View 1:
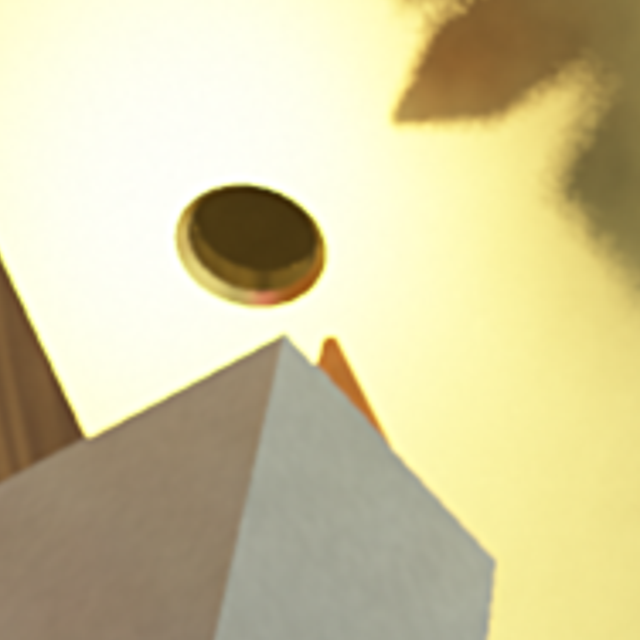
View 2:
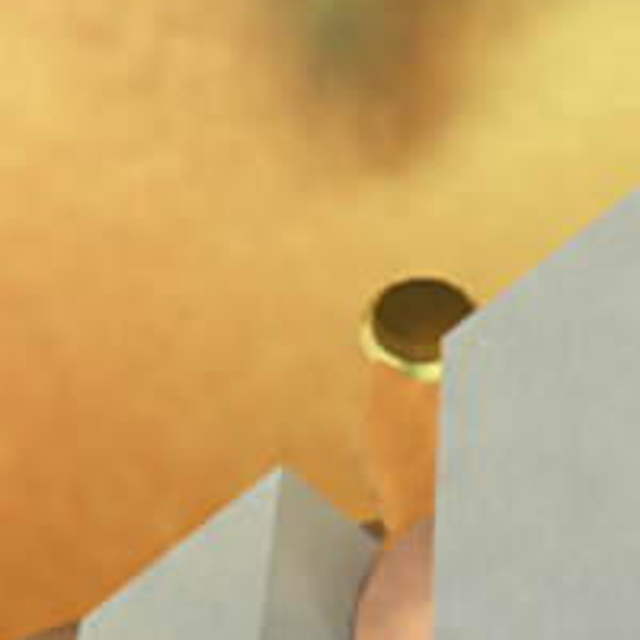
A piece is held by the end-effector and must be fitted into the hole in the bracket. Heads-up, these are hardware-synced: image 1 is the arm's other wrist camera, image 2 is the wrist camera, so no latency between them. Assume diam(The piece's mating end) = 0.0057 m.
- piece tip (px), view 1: (330, 340)
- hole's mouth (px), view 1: (250, 247)
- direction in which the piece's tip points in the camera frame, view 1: [-0.14, -0.86, 0.49]
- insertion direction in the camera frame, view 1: [0.06, -0.69, 0.72]
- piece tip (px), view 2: (378, 366)
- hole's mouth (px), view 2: (422, 328)
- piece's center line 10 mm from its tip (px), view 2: (415, 450)
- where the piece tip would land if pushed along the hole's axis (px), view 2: (386, 262)
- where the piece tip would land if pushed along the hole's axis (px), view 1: (353, 227)
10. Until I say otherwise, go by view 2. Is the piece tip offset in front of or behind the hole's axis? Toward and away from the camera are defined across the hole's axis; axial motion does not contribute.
in front
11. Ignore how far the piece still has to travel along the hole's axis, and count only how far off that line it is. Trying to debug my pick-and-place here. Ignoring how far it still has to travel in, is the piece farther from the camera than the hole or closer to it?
Closer
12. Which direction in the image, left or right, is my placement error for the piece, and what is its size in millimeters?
Left, 3 mm
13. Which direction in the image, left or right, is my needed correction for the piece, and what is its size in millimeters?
Right, 3 mm
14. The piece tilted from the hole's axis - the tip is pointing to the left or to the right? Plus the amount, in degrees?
left, 14 degrees
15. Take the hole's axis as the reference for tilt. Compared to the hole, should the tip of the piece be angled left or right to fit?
Right.
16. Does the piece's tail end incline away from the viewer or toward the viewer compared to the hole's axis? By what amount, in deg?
toward, 15 degrees
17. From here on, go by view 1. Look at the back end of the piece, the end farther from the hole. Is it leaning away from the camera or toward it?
Away
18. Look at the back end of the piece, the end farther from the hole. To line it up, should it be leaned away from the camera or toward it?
Toward it
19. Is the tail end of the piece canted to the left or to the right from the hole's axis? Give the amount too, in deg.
right, 15 degrees
